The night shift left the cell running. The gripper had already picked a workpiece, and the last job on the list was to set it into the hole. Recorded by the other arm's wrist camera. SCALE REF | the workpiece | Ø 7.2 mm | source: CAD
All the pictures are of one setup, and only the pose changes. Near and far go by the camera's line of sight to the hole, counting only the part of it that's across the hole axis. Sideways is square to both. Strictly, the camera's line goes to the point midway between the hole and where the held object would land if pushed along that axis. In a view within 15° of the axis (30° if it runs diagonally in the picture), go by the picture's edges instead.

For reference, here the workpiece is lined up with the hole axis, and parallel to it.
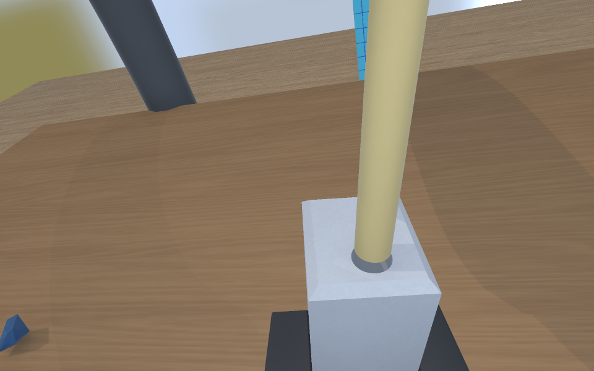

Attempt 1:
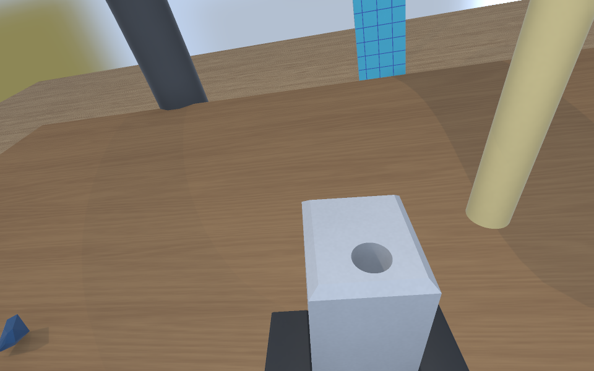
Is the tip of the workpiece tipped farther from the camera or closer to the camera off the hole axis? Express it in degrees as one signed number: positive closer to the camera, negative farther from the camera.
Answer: 0.4
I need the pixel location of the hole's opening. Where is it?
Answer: (371, 257)
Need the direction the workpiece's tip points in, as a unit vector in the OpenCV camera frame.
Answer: [0.05, 0.81, 0.59]

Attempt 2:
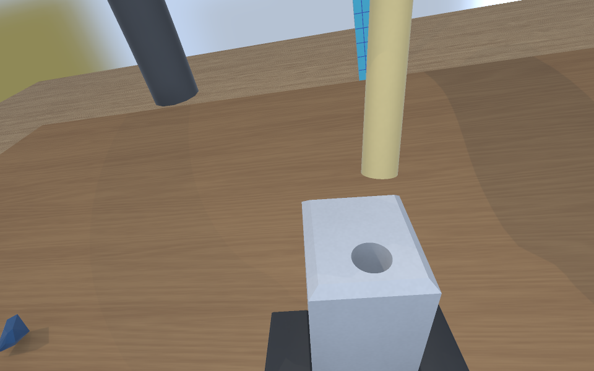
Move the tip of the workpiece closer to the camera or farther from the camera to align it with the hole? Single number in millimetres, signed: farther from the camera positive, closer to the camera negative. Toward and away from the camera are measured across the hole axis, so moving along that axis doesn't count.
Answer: -9.9
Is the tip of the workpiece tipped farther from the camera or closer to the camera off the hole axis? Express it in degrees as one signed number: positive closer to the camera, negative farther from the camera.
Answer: 16.1
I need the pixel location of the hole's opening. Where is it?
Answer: (371, 257)
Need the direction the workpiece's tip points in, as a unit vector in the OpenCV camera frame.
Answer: [0.01, 0.94, 0.35]

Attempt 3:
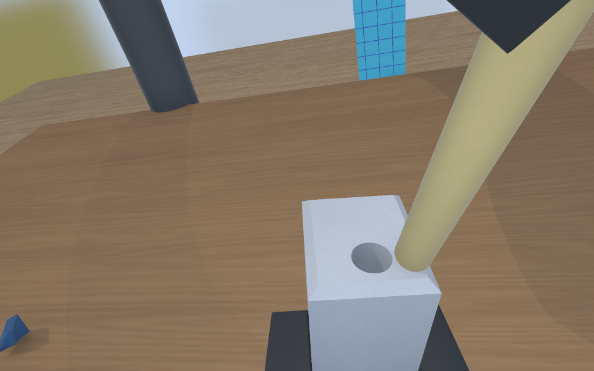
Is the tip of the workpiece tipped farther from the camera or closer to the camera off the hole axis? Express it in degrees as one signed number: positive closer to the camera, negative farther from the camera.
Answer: -17.3
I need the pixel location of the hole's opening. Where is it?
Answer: (371, 257)
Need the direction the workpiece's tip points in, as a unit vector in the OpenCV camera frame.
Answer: [0.05, 0.58, 0.81]
